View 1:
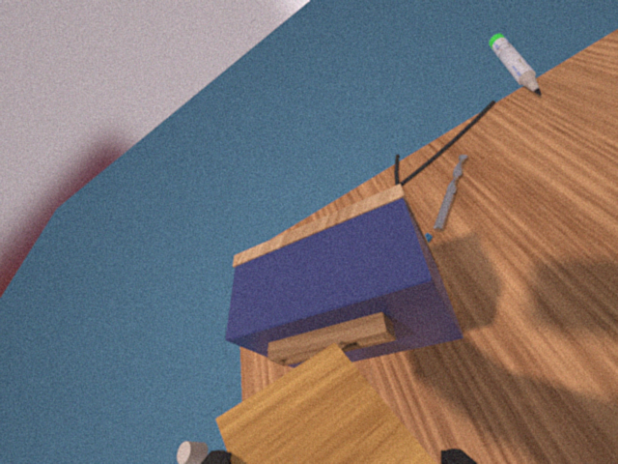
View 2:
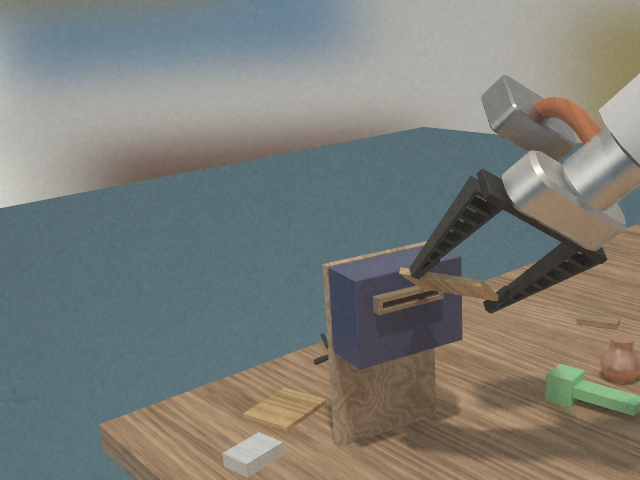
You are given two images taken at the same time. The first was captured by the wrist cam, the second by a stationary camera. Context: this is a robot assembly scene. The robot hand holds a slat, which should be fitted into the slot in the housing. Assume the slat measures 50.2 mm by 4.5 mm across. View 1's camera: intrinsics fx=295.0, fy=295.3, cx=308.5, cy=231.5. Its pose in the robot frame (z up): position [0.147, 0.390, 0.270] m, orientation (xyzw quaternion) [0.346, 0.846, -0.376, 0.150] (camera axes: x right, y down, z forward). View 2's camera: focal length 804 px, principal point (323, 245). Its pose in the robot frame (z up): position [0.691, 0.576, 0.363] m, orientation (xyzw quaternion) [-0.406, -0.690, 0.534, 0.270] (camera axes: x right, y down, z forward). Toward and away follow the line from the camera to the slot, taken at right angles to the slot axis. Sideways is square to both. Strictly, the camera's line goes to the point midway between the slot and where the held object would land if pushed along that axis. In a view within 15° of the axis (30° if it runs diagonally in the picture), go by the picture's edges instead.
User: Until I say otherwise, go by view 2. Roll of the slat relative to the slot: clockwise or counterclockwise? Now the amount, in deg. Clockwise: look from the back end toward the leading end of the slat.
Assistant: 32° clockwise

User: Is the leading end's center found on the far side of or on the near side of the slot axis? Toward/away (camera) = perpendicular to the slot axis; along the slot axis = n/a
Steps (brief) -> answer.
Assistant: View 2: leading end at (410, 278), slot at (411, 299)
View 1: leading end at (281, 379), slot at (328, 350)
Let g be the gap along the axis, d the offset away from view 2's camera, and s the offset downward in view 2
s ≈ -13.6 mm
In view 2 it looks -7.4 mm out along the axis: 0.62 g + 0.78 d + 0.01 s = -7.4
In view 1 it looks 8.9 mm out along the axis: 0.95 g + 0.04 d + 0.3 s = 8.9
Solving: g = 14.5 mm, d = -20.9 mm
Answer: near side

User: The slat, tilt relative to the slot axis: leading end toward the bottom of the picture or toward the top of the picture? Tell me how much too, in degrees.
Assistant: 15° down

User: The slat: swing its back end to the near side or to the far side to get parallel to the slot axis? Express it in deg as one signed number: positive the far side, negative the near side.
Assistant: -31
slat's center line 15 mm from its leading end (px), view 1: (302, 415)
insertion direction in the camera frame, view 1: [-0.04, -0.77, 0.64]
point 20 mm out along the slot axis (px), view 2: (427, 306)
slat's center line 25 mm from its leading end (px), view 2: (443, 283)
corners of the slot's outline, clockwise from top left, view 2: (383, 303), (439, 288), (439, 294), (383, 309)
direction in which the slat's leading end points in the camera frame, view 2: [-0.88, -0.14, 0.45]
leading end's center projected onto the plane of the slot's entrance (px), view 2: (400, 273)
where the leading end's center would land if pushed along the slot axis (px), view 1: (282, 341)

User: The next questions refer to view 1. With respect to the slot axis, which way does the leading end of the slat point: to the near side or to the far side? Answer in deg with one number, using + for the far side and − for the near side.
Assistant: 16

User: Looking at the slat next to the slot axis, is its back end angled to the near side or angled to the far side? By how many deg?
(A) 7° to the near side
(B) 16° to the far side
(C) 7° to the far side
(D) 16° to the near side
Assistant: D
